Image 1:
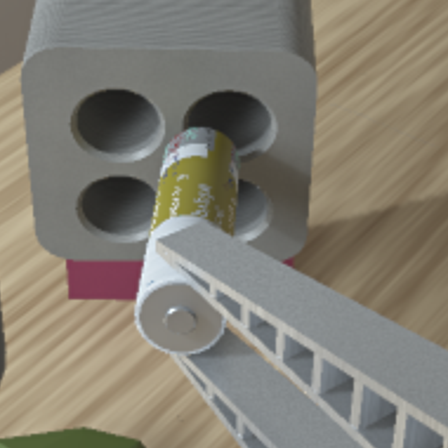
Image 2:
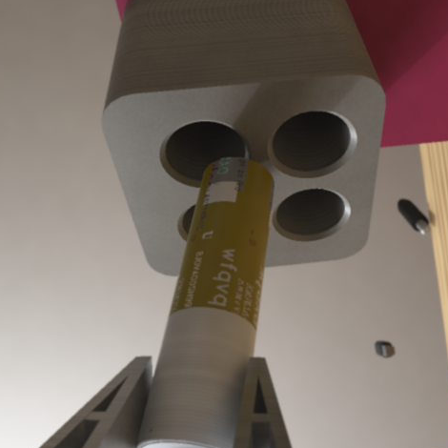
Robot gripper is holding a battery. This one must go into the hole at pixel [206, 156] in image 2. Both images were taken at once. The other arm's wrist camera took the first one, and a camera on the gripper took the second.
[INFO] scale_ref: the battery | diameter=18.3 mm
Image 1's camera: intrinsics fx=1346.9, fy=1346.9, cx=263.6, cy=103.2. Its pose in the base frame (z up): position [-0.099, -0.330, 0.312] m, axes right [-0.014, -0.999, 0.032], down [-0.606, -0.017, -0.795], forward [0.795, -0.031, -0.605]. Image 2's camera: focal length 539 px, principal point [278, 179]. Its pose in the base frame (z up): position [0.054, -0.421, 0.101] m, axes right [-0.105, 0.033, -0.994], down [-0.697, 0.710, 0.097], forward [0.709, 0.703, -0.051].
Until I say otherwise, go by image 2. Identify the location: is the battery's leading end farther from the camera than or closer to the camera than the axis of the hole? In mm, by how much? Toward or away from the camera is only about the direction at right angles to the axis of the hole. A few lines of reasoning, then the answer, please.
Image 2: tip at [239, 181], hole at [206, 156]
Image 1: tip at [201, 160], hole at [229, 127]
Let g be the gap along the axis, d the offset away from image 2's camera, and s the offset to the right in image 2
s ≈ 8.0 mm
In image 2 it looks 6.5 mm out along the axis: 0.67 g + 0.74 d - 0.03 s = 6.5
In image 1 it looks -6.6 mm across the axis (right is positive): -1.0 d - 0.08 s = -6.6
Solving: g = 3.5 mm, d = 6.0 mm
Answer: farther, 6.0 mm
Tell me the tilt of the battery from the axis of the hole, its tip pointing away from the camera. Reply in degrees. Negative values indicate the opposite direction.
-3
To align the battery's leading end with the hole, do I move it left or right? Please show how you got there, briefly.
Tip at [239, 181], hole at [206, 156]
Gap along the axis ≈ 3.4 mm
Pushed straight in, it lands at [238, 172]
Its miss has a component of 31.5 px right
Scale that way ≈ 3.96 px/mm
Offset = 31.5 / 3.96 = 8.0 mm
Answer: left
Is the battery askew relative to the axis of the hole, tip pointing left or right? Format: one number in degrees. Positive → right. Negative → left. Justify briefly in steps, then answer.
Tip at [239, 181]
50 mm back along its center line: [203, 373]
If it were straight, that would be at [253, 367]
The difference has a component of 49.9 px left
At about 5.3 px/mm, that's 49.9 / 5.3 = 9.4 mm
Its tail end leans asin(9.4 / 50) = 11° that way, so its tip points right
Answer: 11
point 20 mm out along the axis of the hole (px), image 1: [229, 182]
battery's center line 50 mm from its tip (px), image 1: [186, 276]
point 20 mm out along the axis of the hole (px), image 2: [206, 215]
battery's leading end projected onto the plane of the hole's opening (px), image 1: [202, 151]
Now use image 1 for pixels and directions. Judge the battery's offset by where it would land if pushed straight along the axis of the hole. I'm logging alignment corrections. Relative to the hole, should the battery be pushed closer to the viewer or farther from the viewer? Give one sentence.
It should be pushed closer to the viewer.
